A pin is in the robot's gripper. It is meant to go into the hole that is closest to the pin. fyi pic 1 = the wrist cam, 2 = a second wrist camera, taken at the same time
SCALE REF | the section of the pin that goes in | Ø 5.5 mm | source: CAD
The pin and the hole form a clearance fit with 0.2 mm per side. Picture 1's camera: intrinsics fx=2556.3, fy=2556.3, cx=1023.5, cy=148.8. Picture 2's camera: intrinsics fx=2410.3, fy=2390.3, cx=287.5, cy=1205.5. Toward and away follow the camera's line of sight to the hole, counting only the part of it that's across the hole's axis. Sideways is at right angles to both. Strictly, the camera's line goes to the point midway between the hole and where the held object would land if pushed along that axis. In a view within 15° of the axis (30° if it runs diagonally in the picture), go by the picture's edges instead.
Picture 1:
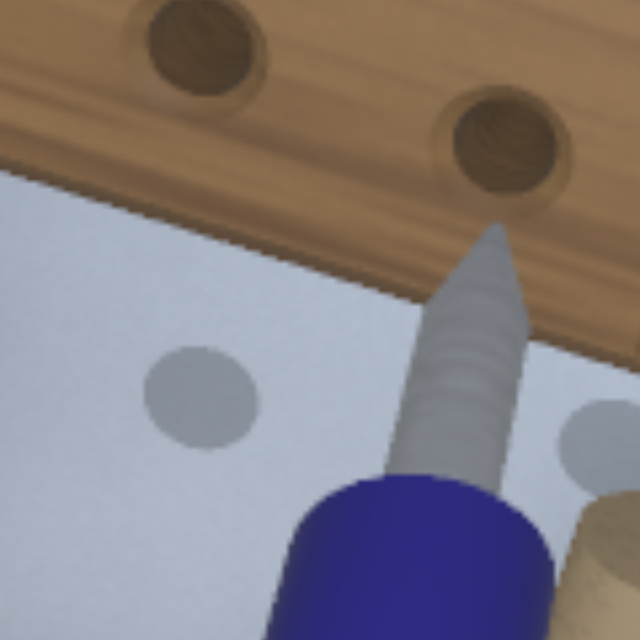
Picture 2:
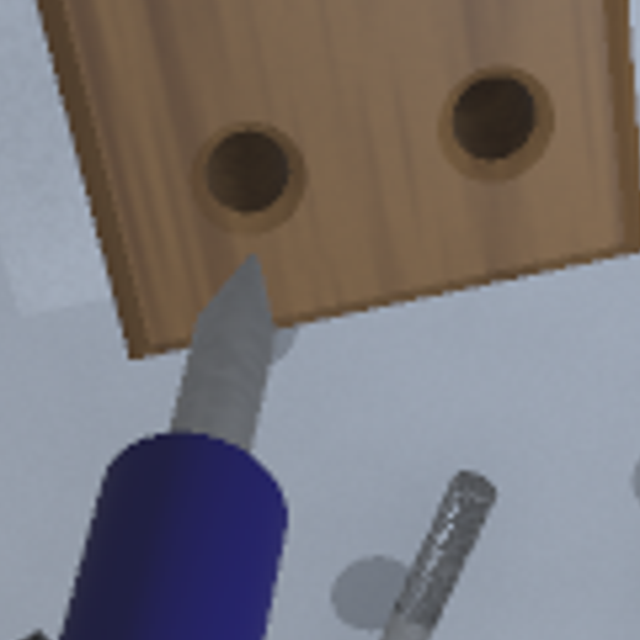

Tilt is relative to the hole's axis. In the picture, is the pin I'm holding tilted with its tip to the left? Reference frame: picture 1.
Yes
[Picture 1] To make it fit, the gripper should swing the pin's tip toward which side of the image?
Right
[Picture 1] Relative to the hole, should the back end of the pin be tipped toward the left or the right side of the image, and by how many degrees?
Toward the left side, 8 degrees
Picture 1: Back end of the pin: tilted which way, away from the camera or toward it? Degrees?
Away from the camera, 12°
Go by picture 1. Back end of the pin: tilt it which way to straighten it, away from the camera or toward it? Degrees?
Toward the camera, 12°
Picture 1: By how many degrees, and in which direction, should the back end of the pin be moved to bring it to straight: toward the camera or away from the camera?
12°, toward the camera
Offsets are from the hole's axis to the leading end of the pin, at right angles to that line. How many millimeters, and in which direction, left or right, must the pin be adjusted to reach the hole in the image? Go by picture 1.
2 mm, left
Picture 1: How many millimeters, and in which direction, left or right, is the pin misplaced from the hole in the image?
2 mm, right
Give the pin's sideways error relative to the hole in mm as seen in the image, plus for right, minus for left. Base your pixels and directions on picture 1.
+2 mm
